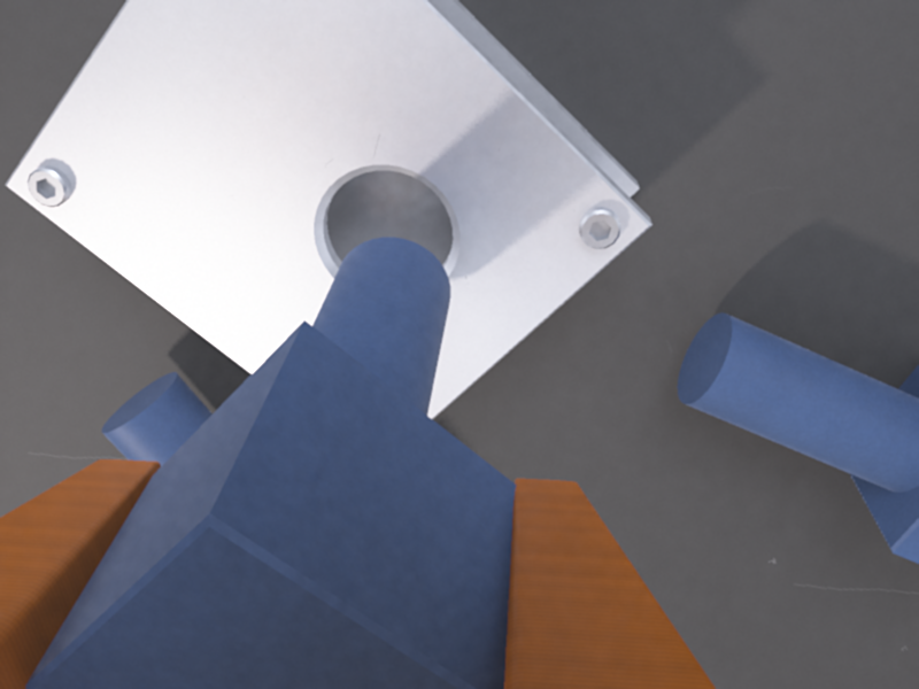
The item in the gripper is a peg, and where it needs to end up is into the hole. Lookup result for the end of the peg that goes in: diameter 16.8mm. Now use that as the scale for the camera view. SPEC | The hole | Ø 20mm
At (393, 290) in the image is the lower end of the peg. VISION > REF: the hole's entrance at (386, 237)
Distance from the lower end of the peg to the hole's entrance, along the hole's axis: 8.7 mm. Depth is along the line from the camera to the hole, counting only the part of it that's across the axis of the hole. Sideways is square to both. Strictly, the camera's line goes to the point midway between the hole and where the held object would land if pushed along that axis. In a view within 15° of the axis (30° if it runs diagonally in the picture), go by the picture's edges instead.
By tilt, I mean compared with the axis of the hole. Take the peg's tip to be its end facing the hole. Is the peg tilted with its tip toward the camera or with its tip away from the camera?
It's tilted 3° with its tip toward the camera.

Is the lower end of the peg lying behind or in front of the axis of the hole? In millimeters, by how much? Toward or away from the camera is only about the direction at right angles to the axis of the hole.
behind, 4 mm

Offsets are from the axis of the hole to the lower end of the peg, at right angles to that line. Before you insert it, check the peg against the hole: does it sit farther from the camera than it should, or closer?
Farther
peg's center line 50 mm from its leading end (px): (312, 538)
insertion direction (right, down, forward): [0.07, -0.48, 0.88]
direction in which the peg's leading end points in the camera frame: [0.08, -0.53, 0.85]
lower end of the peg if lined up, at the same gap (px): (376, 259)
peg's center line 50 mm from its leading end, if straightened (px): (311, 513)
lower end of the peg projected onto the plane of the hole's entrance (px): (402, 266)
